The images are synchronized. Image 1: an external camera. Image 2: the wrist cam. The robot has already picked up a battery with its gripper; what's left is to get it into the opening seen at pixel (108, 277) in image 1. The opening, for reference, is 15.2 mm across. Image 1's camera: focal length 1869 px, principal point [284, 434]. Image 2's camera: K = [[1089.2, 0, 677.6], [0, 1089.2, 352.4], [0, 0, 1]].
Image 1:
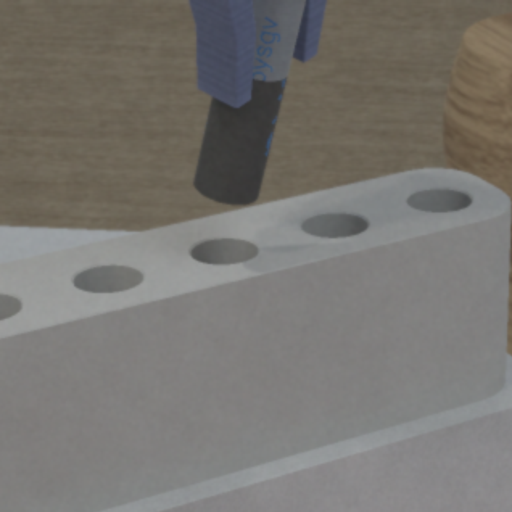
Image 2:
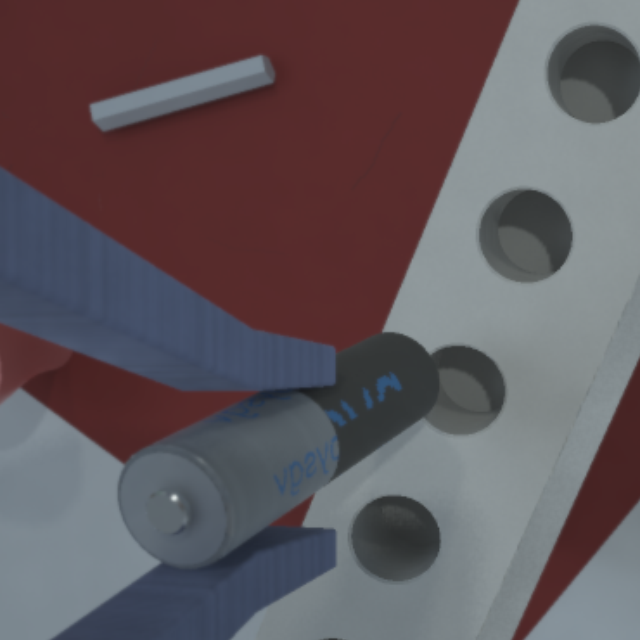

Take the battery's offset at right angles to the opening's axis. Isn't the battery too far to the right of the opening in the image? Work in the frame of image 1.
Yes
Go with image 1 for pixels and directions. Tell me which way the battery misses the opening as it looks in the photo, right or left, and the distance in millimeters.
Right, 26 millimeters
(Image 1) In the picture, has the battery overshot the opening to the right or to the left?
It has overshot to the right.
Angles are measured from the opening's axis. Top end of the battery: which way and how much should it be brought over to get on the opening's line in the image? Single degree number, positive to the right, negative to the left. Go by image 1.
-14°
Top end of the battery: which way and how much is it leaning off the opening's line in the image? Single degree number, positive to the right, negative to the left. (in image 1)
14°
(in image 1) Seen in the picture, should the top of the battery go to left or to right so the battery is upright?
left
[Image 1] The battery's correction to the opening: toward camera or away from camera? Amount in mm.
Toward camera, 3 mm.
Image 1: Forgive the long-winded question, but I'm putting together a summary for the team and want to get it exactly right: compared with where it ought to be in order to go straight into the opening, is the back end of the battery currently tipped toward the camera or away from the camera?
Toward
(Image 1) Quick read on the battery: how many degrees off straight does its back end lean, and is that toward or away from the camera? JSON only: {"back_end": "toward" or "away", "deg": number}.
{"back_end": "toward", "deg": 4}
